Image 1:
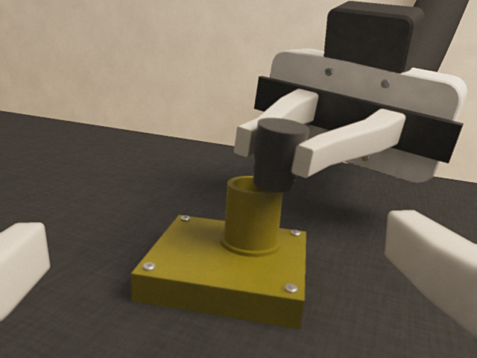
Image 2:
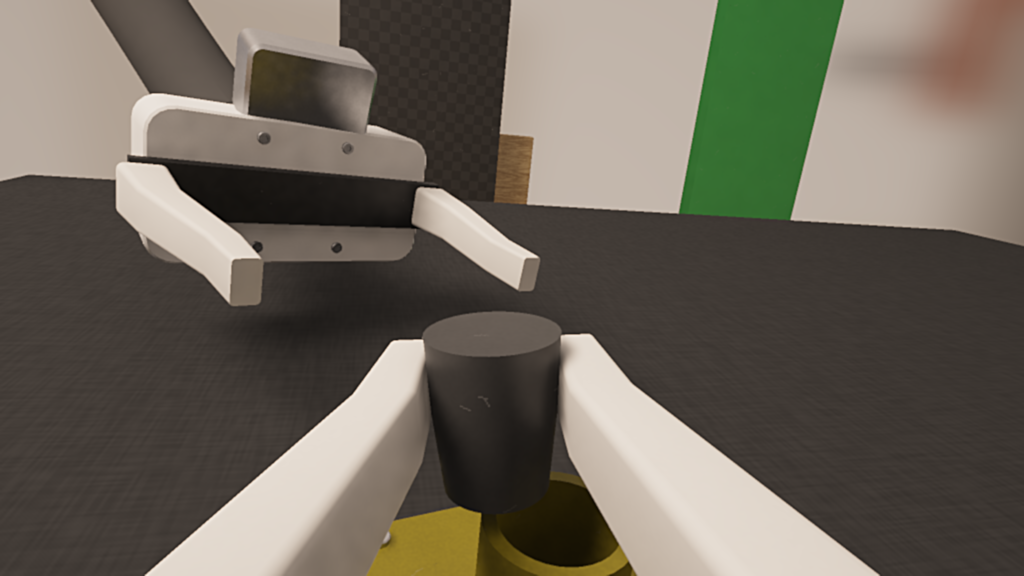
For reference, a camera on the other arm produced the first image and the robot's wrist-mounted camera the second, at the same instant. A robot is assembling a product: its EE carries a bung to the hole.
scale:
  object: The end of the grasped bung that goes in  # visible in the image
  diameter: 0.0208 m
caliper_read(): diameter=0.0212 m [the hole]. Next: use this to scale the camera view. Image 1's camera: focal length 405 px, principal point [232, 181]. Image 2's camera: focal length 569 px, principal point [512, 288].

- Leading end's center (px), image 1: [272, 183]
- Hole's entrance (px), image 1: [255, 184]
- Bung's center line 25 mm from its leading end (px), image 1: [282, 129]
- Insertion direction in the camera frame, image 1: [-0.06, 0.95, 0.31]
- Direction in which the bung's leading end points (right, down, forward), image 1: [-0.12, 0.90, 0.41]
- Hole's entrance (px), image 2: [559, 519]
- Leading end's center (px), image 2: [496, 481]
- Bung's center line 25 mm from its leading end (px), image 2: [492, 343]
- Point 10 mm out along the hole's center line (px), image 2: [566, 468]
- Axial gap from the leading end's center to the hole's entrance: 4 mm
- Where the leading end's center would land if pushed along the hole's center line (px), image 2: [494, 500]
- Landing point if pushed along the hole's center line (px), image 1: [271, 191]

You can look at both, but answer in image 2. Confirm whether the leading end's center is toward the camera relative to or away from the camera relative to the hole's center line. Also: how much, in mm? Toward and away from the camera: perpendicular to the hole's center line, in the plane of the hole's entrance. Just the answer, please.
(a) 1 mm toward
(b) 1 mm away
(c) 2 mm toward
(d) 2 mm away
d

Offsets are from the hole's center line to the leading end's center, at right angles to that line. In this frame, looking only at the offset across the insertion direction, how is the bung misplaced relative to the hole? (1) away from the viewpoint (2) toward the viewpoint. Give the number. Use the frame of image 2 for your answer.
1

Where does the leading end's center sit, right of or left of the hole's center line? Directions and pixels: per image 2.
Left

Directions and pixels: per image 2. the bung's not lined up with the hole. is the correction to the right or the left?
to the right

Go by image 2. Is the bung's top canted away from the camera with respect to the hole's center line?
Yes

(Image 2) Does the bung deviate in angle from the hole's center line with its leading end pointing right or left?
Right

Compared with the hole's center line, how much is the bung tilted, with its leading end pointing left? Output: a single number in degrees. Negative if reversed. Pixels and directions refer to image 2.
-7

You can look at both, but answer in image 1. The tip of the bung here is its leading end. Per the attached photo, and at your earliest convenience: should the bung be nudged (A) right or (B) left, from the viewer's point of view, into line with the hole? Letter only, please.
B
